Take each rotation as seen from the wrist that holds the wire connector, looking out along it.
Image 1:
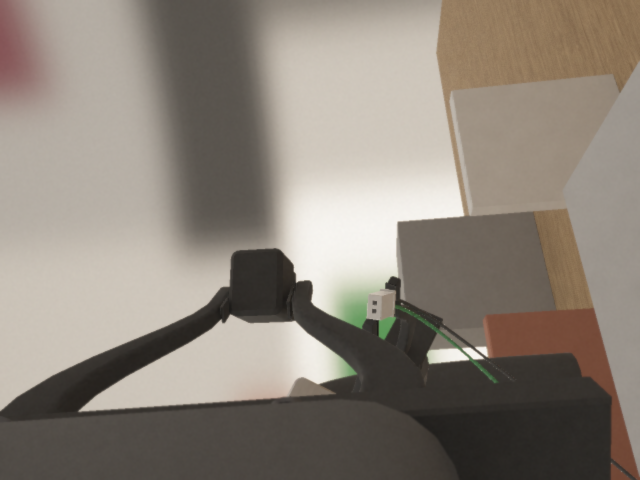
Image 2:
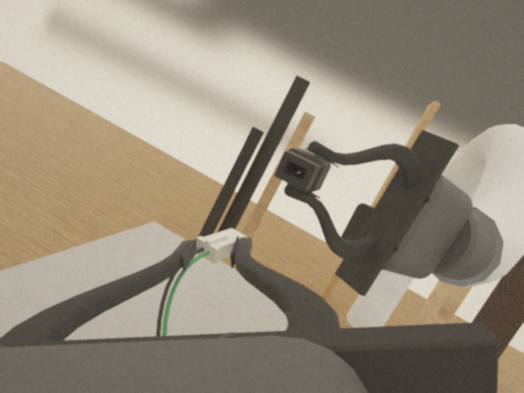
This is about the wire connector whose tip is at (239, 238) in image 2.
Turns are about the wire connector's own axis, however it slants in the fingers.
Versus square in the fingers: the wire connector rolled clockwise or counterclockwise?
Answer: Clockwise
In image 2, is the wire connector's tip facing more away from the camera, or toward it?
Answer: Away
